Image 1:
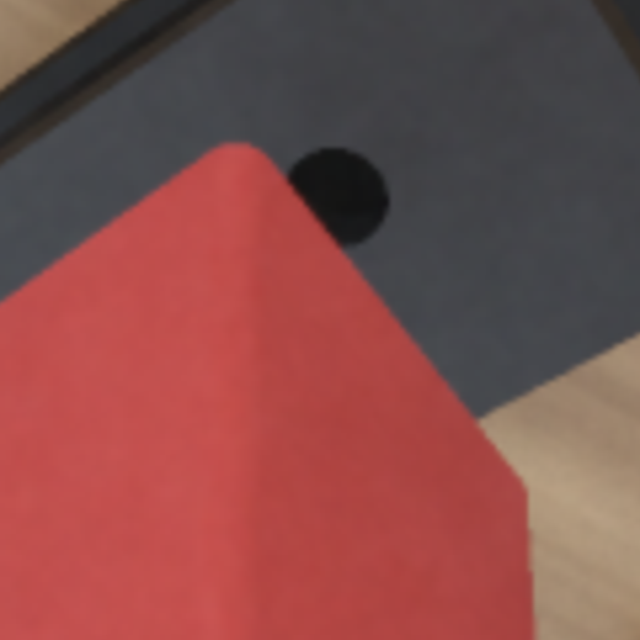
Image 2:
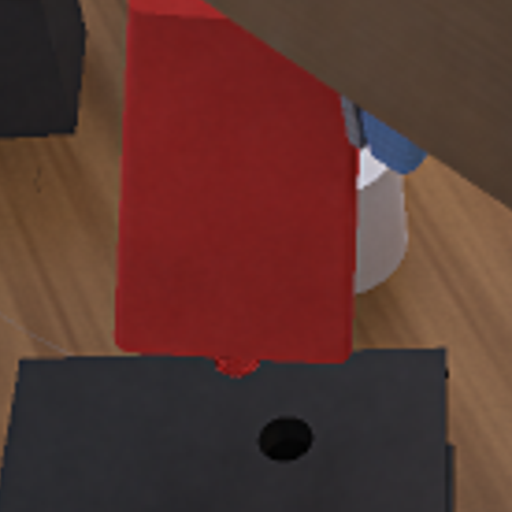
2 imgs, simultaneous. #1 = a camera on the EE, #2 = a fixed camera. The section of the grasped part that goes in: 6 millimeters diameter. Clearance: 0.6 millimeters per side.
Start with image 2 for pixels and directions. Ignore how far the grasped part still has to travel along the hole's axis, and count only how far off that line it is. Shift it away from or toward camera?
Toward
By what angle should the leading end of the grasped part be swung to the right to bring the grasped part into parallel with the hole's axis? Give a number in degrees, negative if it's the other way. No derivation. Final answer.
+7
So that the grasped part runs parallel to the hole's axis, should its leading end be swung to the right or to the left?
right
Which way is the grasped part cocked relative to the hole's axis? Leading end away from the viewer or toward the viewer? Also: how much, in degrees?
away, 8°
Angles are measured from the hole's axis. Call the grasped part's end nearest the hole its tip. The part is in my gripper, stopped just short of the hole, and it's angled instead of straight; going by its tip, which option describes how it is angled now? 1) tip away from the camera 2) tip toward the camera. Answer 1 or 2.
1
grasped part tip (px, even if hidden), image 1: (203, 274)
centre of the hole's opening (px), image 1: (335, 198)
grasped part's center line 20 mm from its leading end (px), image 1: (195, 440)
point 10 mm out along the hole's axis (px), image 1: (311, 266)
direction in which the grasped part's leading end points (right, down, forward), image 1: [0.02, -0.65, 0.76]
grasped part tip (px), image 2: (237, 357)
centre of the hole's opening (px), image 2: (285, 439)
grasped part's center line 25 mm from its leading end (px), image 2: (240, 247)
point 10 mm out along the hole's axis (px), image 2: (277, 393)
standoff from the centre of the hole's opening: 12.4 mm
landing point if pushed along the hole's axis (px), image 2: (248, 415)
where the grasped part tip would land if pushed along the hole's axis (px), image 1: (240, 189)
